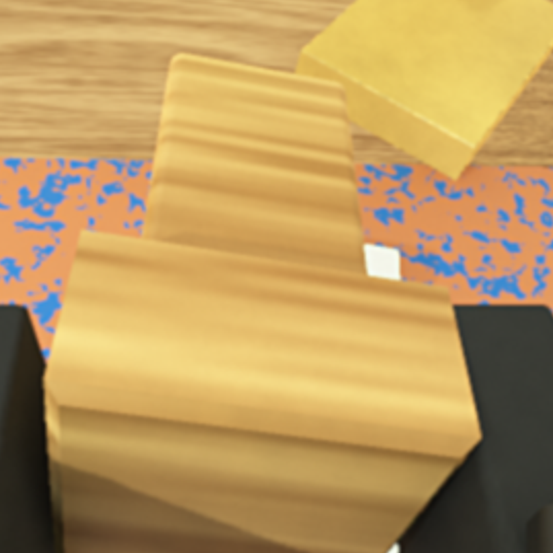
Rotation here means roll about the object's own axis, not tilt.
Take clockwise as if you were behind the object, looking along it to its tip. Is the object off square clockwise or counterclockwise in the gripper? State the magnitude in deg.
Clockwise, 9.0°

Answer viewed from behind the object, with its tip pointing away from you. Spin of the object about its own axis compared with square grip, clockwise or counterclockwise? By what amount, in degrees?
Clockwise, 9.0°
